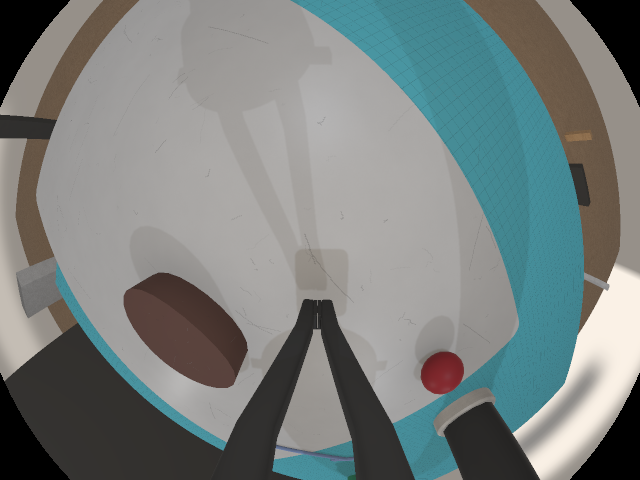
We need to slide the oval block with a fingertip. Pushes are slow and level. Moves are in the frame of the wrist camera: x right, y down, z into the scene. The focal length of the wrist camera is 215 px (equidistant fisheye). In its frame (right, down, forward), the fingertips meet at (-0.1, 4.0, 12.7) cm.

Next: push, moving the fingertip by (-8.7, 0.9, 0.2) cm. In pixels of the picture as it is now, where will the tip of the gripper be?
(195, 309)

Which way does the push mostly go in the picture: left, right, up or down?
left

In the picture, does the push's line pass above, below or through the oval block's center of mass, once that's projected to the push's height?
Above it

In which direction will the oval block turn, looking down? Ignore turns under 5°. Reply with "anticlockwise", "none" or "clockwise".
anticlockwise

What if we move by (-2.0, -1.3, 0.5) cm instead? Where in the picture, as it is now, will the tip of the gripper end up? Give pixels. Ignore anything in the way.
(285, 283)
